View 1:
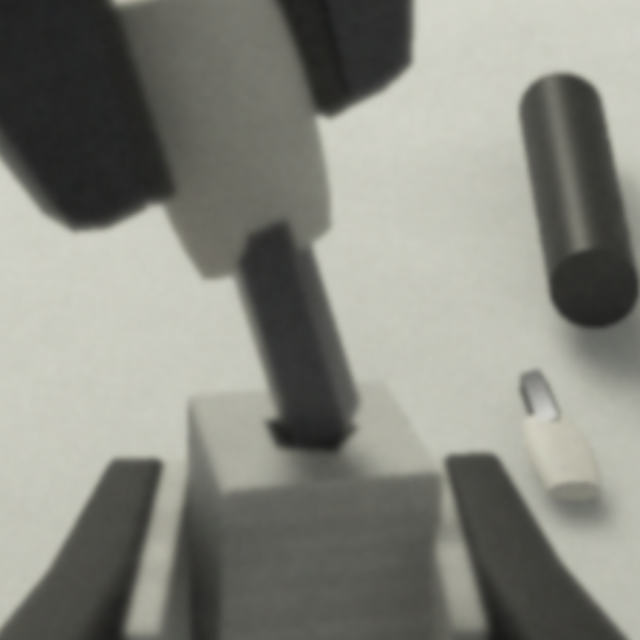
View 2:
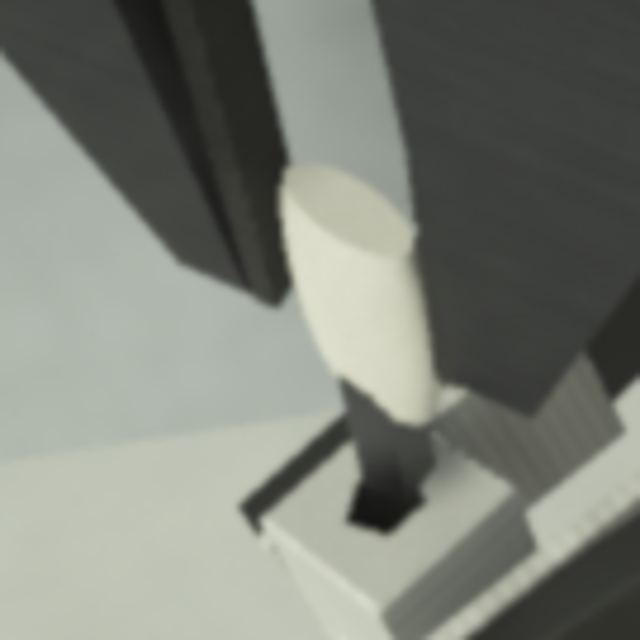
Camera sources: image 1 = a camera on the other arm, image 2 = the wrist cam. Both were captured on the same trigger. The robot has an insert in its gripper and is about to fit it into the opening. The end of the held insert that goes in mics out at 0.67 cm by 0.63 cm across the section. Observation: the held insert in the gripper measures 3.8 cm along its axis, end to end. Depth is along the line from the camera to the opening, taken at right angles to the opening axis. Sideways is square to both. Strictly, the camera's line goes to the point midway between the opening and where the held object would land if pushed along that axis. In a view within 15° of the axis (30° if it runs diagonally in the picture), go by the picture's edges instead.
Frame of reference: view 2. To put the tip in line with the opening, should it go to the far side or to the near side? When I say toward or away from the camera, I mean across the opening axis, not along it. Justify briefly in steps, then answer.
View 2: tip at (397, 468), opening at (384, 501)
View 1: tip at (321, 422), opening at (310, 431)
Let g be the gap along the axis, d the offset away from view 2's camera, and s the offset to the right in view 2
s ≈ 2.3 mm
In view 2 it looks 2.2 mm out along the axis: 0.68 g + 0.73 d - 0.01 s = 2.2
In view 1 it looks 0.7 mm out along the axis: 0.89 g - 0.06 d - 0.45 s = 0.7
Solving: g = 2.0 mm, d = 1.2 mm
Final answer: near side
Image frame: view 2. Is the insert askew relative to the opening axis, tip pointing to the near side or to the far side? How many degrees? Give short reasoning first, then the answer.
Tip at (397, 468)
30 mm back along its center line: (360, 274)
If it were straight, that would be at (278, 210)
The difference has a component of 76.2 px to the near side
At about 8.89 px/mm, that's 76.2 / 8.89 = 8.6 mm
Its tail end leans asin(8.6 / 30) = 17° that way, so its tip points to the far side
Final answer: 17° to the far side
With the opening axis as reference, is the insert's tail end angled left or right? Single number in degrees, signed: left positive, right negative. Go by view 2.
-6
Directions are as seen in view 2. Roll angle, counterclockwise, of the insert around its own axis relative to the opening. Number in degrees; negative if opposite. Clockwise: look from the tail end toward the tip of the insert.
6
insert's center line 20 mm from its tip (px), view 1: (248, 193)
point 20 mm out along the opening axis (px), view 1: (316, 191)
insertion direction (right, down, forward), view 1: [-0.02, 0.99, 0.17]
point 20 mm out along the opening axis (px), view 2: (309, 346)
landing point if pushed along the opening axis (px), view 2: (403, 482)
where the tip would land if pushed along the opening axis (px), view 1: (320, 445)
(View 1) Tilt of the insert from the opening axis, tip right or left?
right
